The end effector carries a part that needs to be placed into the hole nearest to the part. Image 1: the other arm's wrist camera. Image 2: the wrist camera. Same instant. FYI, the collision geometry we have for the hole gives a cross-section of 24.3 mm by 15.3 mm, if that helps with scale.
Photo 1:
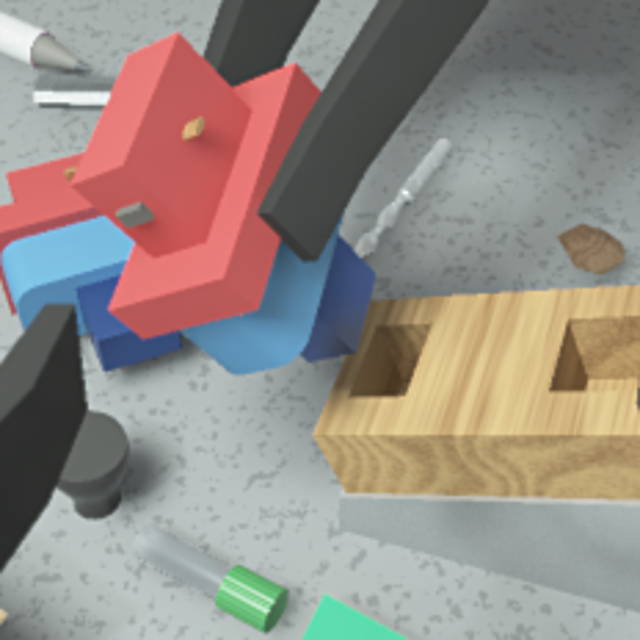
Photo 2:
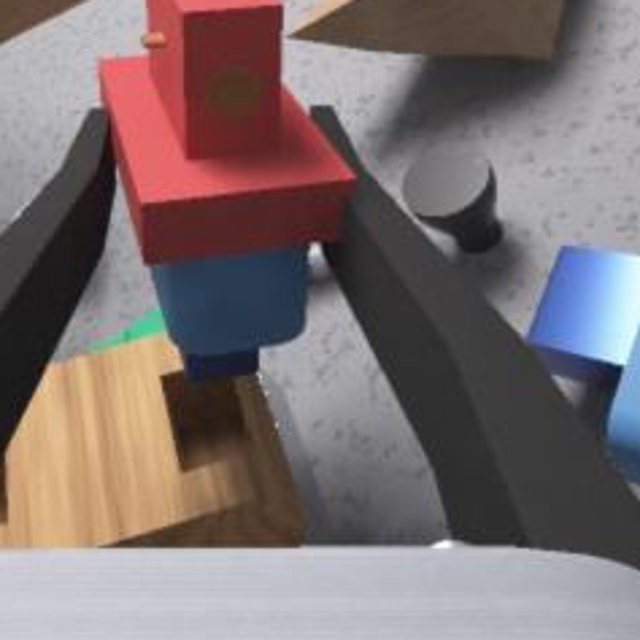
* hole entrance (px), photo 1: (390, 359)
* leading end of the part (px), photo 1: (344, 319)
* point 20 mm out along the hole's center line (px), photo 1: (362, 300)
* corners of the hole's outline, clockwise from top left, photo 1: (377, 325), (432, 323), (405, 396), (347, 397)
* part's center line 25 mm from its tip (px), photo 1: (279, 256)
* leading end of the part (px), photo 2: (210, 342)
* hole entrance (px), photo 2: (205, 411)
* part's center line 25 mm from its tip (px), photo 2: (209, 235)
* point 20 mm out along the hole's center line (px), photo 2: (187, 351)
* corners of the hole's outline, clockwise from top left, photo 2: (159, 376), (226, 356), (255, 451), (180, 473)
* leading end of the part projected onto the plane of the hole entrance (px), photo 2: (224, 393)
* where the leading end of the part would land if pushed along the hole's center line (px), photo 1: (369, 369)

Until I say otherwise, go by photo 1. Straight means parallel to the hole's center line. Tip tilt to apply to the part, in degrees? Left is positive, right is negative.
+15°

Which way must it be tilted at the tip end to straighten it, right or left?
left

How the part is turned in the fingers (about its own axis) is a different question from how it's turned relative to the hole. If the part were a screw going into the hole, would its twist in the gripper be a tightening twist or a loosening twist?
It would be a loosening twist of 12 degrees.

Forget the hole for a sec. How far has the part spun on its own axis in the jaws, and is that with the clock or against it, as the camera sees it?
12 degrees against the clock

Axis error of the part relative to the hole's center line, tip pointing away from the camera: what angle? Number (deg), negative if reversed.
+1

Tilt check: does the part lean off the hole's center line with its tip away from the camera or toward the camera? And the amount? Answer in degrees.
away, 1 degree
